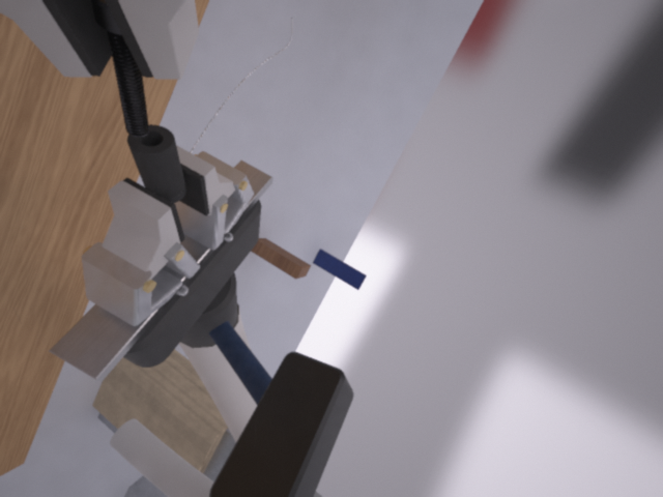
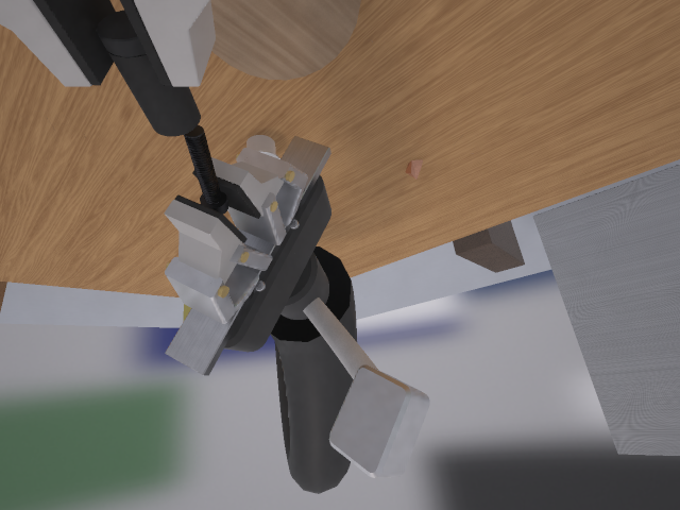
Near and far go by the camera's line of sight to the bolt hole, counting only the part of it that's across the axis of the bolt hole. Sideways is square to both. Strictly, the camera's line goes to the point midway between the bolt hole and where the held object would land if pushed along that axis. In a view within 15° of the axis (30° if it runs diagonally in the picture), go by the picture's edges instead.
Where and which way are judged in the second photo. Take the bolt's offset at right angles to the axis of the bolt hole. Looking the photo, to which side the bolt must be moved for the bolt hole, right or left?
Left
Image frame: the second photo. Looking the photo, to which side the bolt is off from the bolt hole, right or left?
Right
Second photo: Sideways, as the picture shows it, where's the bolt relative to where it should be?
Too far right
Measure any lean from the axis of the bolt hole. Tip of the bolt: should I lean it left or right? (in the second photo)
Left.
